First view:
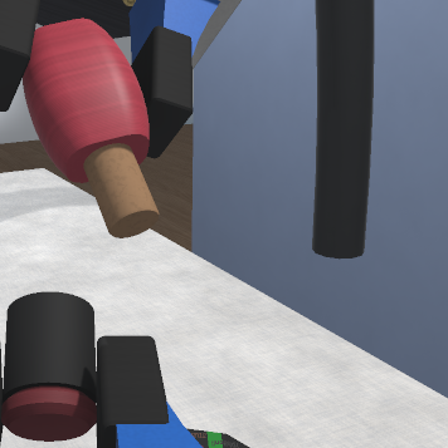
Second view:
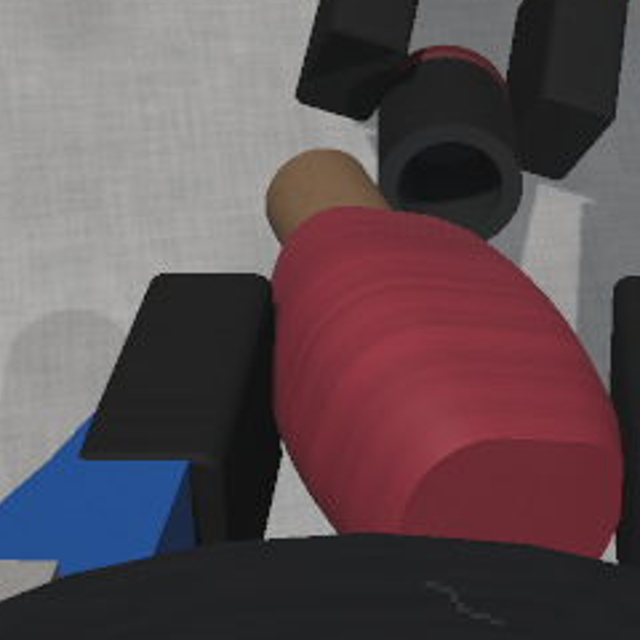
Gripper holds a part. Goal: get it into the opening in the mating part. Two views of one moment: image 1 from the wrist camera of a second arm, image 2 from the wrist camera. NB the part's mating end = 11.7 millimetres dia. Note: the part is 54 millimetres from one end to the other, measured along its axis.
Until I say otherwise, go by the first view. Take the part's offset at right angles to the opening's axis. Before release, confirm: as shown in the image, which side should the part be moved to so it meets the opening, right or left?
Left

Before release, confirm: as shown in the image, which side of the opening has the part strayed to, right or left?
Right
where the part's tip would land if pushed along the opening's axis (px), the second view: (322, 113)

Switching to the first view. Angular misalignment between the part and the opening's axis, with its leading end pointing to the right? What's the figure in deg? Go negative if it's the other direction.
17

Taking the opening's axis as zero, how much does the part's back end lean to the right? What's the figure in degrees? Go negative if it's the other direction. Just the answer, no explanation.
-17

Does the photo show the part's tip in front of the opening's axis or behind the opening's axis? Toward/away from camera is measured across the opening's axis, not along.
in front

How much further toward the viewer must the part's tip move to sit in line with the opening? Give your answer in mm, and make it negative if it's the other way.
-4.3

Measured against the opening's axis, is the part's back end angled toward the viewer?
yes

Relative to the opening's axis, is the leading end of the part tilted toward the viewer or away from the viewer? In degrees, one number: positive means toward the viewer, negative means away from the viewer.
-7
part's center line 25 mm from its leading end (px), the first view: (97, 134)
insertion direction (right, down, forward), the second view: [-0.08, -0.41, 0.91]
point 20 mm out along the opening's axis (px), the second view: (457, 280)
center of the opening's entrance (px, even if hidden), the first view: (50, 313)
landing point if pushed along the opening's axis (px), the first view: (139, 301)
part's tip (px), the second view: (316, 194)
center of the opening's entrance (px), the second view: (450, 188)
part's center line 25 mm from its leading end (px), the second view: (391, 320)
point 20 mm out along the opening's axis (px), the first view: (51, 233)
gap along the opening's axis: 18.8 mm
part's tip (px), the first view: (134, 224)

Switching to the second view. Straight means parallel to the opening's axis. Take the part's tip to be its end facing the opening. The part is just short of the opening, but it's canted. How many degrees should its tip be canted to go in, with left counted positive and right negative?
-18°

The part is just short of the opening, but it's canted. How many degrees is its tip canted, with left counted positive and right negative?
+18°

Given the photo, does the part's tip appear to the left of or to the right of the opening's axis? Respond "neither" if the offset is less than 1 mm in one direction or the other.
left

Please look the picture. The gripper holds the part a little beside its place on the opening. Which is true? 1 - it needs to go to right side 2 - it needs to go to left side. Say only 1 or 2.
1
